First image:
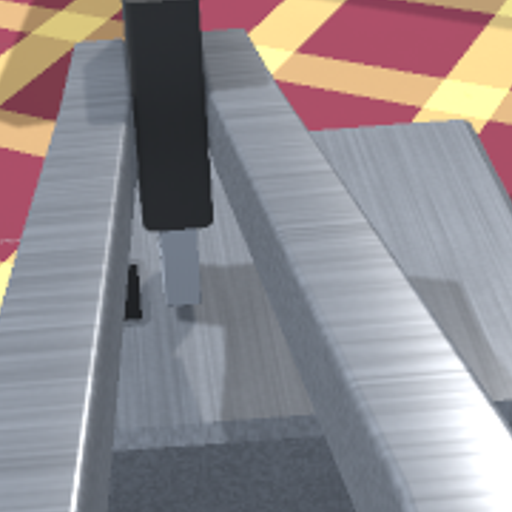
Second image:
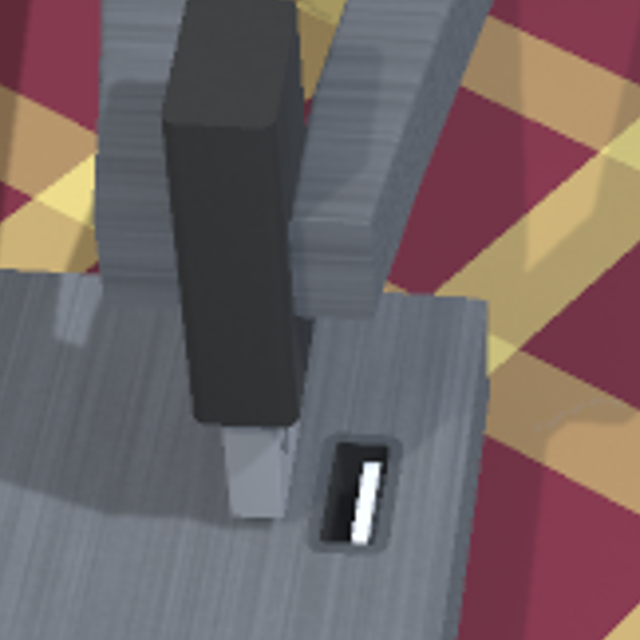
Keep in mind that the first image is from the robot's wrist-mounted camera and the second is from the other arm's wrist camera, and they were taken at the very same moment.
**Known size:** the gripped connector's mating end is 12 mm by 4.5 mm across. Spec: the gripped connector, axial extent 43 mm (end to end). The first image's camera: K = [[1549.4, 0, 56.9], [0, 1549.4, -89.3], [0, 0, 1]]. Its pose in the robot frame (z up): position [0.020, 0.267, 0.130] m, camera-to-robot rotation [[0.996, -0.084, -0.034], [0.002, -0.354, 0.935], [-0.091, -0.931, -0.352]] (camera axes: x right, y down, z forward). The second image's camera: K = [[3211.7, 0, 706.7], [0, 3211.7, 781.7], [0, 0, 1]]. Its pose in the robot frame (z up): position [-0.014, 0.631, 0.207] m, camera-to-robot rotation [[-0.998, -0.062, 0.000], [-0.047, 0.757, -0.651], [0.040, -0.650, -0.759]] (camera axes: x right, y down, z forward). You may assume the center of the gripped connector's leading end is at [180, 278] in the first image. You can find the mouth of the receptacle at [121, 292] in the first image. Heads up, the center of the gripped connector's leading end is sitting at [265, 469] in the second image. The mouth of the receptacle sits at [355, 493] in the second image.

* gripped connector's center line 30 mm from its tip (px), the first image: [163, 68]
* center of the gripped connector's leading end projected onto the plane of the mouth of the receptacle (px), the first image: [180, 290]
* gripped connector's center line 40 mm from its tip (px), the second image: [232, 86]
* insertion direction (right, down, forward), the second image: [-0.04, 0.65, 0.76]

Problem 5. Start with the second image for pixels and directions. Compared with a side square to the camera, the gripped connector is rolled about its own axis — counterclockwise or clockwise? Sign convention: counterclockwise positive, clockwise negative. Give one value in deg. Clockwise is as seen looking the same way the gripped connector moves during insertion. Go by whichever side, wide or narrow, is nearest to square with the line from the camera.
-10

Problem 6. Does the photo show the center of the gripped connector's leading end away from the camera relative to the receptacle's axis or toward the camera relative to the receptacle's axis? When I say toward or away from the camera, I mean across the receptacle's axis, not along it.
away

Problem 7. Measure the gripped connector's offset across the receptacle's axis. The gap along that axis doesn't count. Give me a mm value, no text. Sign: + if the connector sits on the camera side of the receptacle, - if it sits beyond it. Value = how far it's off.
-1.8
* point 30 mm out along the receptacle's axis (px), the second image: [338, 217]

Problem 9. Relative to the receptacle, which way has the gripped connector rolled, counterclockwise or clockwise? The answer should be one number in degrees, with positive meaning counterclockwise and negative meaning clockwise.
1
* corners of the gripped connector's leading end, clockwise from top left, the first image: [158, 254], [193, 251], [202, 305], [166, 308]
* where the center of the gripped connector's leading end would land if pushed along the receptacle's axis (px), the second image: [267, 484]
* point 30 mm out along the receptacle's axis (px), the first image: [102, 84]
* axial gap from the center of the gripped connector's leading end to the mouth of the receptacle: 1.7 mm

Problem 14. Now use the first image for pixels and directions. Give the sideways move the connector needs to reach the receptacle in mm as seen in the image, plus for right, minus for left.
-7.6 mm
